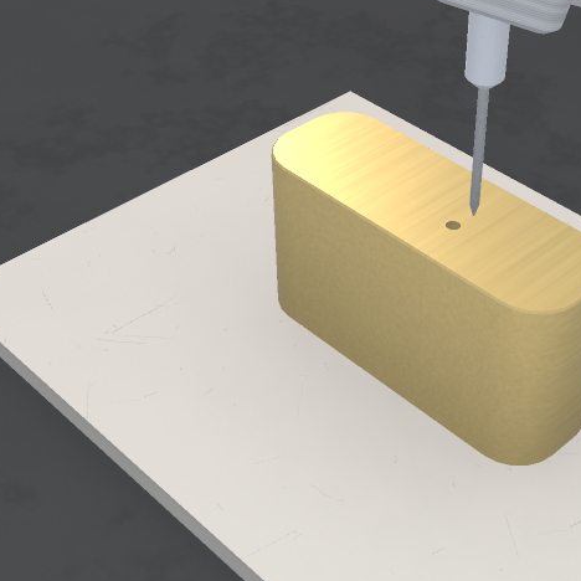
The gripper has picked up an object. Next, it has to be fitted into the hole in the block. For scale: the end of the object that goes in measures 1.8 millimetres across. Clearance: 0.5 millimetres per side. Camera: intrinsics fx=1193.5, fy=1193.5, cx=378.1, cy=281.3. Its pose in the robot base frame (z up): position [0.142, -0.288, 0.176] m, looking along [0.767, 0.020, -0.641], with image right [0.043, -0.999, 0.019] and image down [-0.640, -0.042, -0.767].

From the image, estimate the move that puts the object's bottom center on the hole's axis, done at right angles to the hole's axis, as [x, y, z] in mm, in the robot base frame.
[-1.0, 3.6, 0.0]

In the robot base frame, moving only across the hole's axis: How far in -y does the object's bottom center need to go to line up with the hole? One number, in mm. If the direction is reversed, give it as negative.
-4

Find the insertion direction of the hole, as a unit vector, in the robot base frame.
[0.00, 0.00, -1.00]

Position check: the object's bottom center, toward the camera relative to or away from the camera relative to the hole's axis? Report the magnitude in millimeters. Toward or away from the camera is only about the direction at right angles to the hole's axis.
1 mm away

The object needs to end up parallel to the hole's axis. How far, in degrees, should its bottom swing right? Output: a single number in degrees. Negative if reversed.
0

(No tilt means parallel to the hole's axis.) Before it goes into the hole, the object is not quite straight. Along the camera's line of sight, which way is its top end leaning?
Toward the camera

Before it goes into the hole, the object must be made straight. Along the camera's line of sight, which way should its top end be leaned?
Away from the camera

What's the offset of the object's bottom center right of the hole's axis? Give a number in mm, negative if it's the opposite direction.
4

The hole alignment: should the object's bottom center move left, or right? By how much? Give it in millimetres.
4 mm left

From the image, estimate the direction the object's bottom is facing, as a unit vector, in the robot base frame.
[0.04, -0.01, -1.00]

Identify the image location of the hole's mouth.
(453, 225)

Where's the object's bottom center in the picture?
(473, 215)

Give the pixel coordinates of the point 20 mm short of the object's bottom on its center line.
(480, 124)

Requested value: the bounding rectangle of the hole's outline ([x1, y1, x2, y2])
[445, 220, 460, 229]

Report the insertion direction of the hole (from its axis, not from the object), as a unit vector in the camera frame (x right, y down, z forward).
[-0.02, 0.77, 0.64]

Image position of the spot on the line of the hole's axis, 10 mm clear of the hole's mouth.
(456, 180)

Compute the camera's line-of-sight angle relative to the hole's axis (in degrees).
53

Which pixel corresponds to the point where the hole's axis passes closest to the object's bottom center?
(453, 218)

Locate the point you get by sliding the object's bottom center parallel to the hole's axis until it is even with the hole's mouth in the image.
(472, 222)

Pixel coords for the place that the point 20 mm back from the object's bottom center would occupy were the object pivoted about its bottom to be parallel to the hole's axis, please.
(481, 122)
